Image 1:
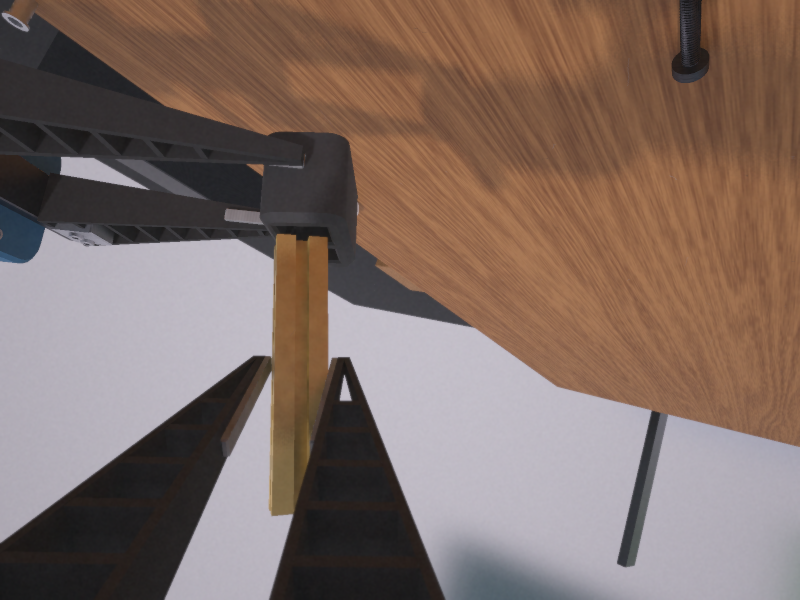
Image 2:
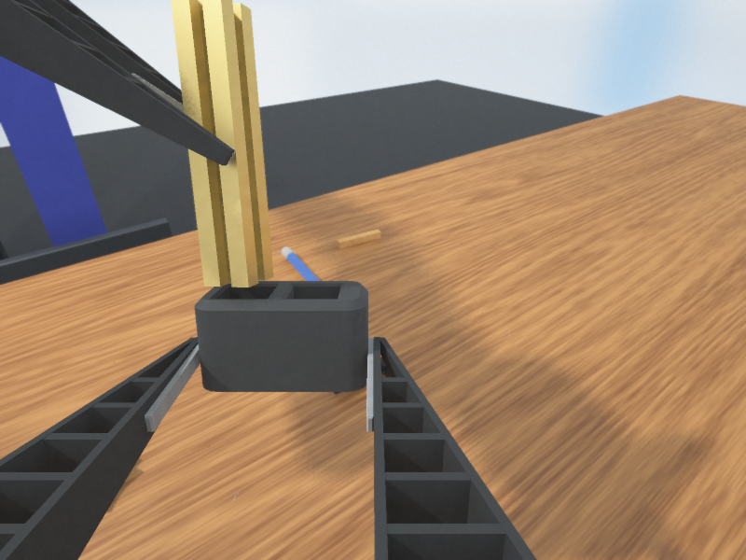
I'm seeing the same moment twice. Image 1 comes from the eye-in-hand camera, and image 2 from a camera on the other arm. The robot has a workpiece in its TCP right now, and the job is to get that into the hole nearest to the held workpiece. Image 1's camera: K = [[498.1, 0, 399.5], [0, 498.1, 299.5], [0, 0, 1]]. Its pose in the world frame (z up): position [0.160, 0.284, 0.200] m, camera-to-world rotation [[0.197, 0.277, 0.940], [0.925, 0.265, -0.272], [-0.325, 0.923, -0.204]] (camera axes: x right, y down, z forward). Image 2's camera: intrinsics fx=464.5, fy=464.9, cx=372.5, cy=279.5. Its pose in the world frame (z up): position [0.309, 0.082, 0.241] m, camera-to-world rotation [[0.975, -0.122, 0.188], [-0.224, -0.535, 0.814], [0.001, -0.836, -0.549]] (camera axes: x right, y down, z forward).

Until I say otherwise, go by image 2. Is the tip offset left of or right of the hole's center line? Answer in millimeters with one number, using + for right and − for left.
-2
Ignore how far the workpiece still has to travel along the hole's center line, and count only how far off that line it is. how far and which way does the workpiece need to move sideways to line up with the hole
2 mm right
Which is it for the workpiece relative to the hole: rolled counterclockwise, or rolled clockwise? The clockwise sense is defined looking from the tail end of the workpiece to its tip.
clockwise
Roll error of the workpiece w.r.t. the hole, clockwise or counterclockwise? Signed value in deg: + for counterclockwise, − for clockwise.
-16.3
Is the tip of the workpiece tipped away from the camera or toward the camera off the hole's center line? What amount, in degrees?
toward, 3.9°
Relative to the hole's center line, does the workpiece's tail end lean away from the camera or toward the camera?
away
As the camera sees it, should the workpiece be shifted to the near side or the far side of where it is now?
the far side
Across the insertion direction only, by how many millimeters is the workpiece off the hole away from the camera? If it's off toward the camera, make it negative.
-1 mm
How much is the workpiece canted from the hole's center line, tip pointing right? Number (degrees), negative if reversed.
1.2
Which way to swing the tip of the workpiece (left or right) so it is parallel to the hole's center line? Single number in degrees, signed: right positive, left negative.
-1.2
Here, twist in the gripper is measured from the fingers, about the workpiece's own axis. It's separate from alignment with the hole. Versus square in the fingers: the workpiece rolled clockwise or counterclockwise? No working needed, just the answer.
clockwise
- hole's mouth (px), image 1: (304, 236)
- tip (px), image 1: (299, 244)
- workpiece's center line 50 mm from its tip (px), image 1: (298, 406)
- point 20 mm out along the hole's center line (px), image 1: (301, 297)
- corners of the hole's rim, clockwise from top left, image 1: (274, 226), (326, 227), (332, 244), (285, 243)
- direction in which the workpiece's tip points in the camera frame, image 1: [-0.04, -0.97, 0.25]
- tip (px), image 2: (240, 281)
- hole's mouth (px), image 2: (246, 290)
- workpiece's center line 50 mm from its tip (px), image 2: (223, 110)
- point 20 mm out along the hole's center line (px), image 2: (241, 226)
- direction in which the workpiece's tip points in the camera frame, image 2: [0.04, 0.98, 0.21]
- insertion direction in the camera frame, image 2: [0.00, 0.96, 0.26]
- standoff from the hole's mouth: 3 mm
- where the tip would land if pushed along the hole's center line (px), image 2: (241, 291)
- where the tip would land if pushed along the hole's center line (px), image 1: (300, 234)
